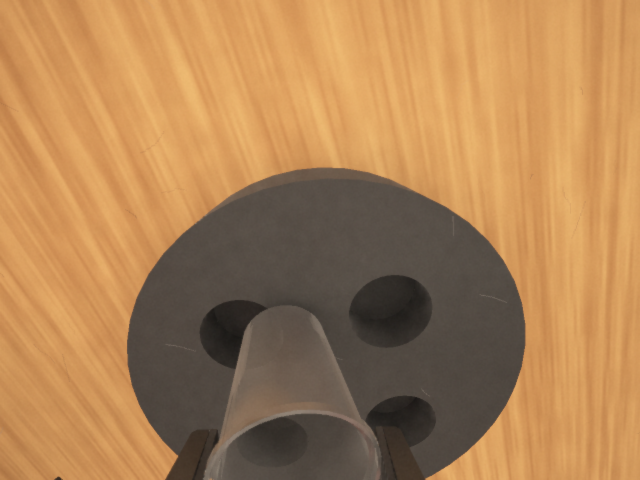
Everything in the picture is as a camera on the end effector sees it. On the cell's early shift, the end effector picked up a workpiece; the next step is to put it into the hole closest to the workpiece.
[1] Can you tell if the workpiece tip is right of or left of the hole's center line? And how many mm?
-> 17 mm right

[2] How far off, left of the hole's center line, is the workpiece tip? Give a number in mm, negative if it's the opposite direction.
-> -17

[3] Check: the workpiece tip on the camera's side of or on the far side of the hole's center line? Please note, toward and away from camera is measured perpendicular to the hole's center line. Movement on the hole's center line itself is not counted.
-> Camera's side

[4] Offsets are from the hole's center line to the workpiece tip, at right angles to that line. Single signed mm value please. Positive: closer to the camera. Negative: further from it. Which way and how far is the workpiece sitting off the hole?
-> 5

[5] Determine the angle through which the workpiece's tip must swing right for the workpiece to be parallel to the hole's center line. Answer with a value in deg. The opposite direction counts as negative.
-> 6

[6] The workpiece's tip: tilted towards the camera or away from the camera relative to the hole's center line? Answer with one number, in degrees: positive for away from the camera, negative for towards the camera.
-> 2
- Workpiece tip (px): [284, 340]
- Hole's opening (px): [241, 336]
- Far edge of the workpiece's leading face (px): [277, 373]
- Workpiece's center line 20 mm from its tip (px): [287, 378]
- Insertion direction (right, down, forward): [-0.03, -0.33, 0.94]
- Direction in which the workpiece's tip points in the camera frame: [-0.15, -0.31, 0.94]
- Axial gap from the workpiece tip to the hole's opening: 5 mm
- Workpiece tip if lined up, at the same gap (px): [239, 343]
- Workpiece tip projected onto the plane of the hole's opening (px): [284, 333]
